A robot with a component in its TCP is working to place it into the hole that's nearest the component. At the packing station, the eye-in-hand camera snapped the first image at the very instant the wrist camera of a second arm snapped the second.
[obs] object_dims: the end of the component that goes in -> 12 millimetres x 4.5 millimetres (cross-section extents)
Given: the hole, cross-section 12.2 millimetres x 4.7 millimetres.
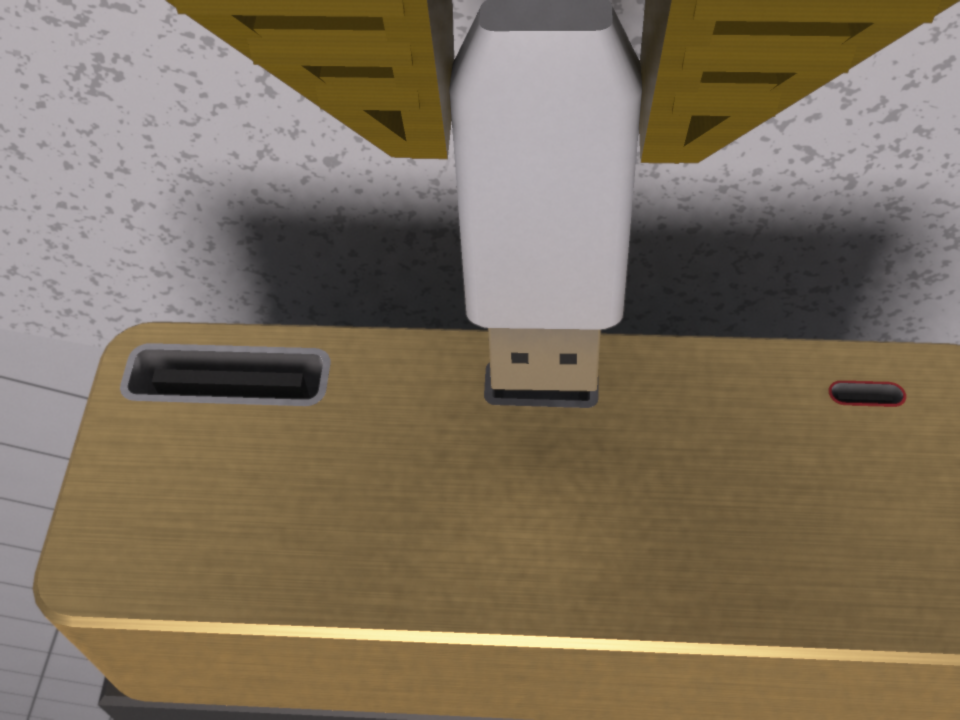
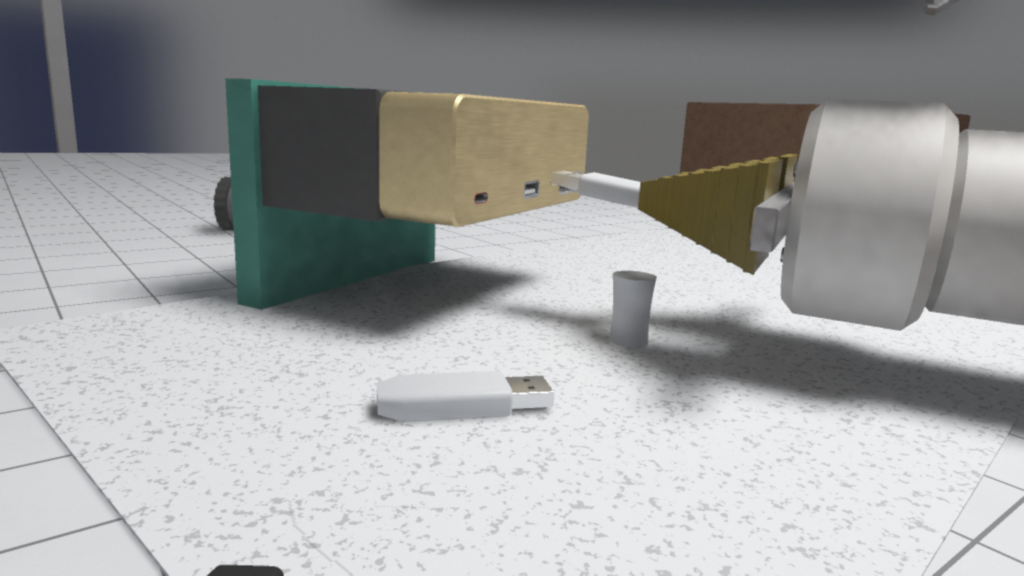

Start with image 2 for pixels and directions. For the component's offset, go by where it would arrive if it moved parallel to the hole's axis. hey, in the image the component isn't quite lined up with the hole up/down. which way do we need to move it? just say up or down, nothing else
down
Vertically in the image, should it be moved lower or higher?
Lower
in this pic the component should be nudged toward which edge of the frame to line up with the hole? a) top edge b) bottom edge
b
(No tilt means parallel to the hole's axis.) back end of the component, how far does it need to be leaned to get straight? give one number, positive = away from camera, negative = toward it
-1.9°
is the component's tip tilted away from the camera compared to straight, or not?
no
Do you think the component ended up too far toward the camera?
Yes
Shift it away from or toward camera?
Away
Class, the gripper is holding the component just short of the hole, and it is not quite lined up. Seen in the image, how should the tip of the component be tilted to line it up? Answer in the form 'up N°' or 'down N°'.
down 6.5°
